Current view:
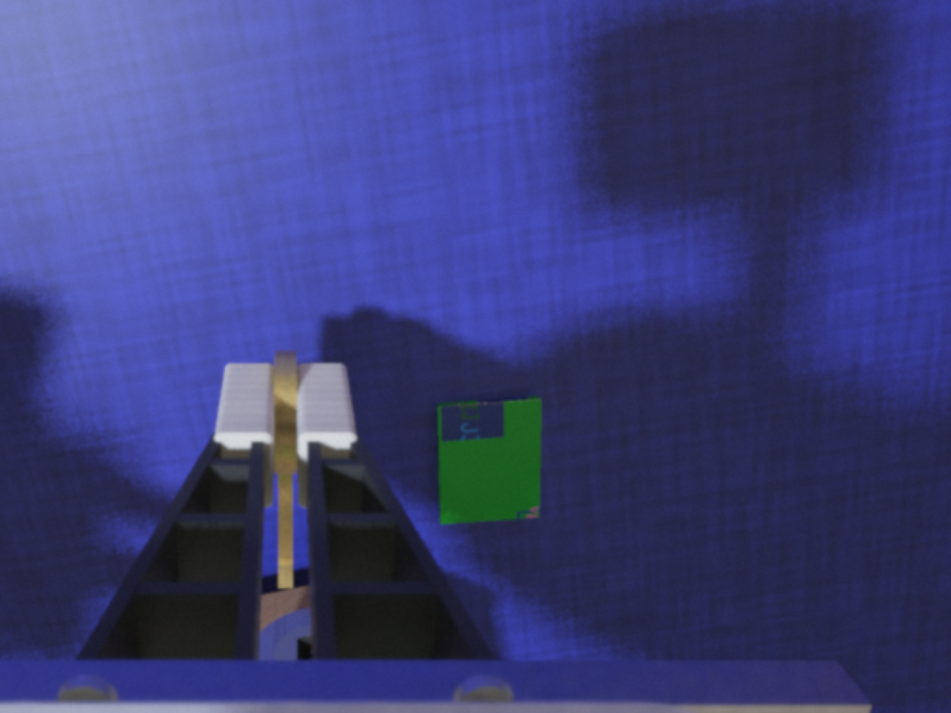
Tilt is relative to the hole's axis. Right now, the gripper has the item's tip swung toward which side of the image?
Left
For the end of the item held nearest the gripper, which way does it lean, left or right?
right
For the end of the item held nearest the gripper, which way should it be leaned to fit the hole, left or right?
left
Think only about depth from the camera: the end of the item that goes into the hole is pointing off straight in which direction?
Away from the camera
